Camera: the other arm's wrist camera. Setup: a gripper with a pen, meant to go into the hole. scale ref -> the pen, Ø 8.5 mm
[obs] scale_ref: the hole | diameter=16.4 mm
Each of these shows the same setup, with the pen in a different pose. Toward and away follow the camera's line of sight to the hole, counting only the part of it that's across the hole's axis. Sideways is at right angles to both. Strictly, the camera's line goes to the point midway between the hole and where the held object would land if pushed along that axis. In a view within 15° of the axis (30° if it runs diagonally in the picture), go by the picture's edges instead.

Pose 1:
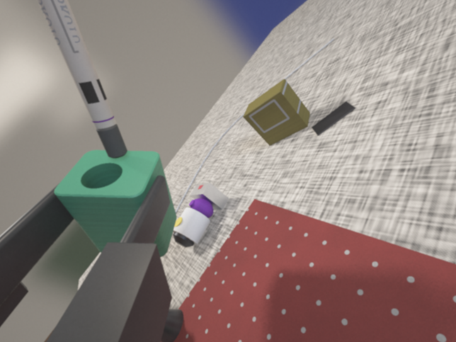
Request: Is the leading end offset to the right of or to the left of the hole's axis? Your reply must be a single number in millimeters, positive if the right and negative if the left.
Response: 9.4
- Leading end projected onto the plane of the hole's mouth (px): [119, 156]
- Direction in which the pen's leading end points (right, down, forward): [0.10, 0.82, 0.56]
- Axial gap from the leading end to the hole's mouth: 1.1 mm

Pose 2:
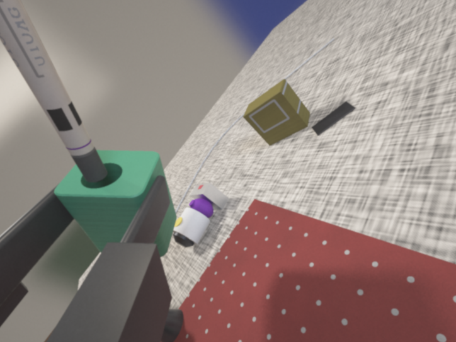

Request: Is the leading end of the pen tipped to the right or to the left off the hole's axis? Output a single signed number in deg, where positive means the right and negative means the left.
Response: 0.0

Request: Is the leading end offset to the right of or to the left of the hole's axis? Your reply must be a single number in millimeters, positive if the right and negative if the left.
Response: -1.9
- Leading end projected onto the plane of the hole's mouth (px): [97, 177]
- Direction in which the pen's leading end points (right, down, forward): [0.00, 0.73, 0.69]
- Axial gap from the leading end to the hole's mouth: 0.2 mm

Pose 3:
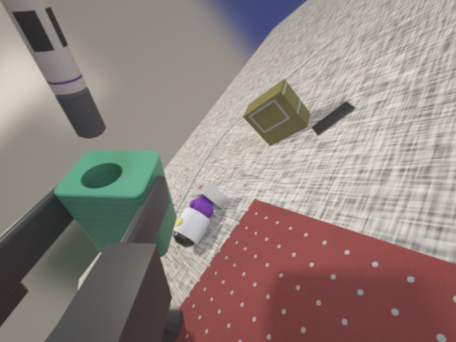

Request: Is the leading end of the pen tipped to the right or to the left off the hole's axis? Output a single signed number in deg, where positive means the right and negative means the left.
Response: 1.3

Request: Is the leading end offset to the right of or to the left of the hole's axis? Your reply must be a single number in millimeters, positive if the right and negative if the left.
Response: 3.7
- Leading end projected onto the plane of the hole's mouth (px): [120, 189]
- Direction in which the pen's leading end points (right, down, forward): [0.02, 0.71, 0.70]
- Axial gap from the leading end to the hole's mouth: 25.7 mm

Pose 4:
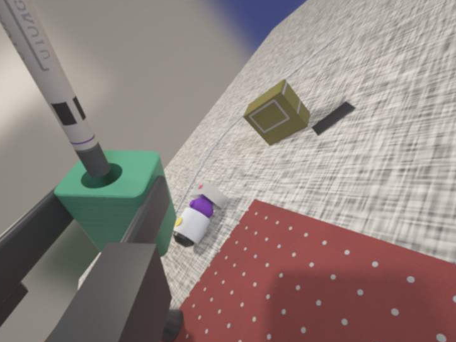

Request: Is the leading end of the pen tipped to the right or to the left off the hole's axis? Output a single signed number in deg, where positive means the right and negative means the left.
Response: 0.0

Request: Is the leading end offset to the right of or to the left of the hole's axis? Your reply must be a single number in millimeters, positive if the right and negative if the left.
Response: 0.0
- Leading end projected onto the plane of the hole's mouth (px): [102, 175]
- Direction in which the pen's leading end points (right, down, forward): [0.00, 0.73, 0.69]
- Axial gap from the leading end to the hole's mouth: 1.4 mm
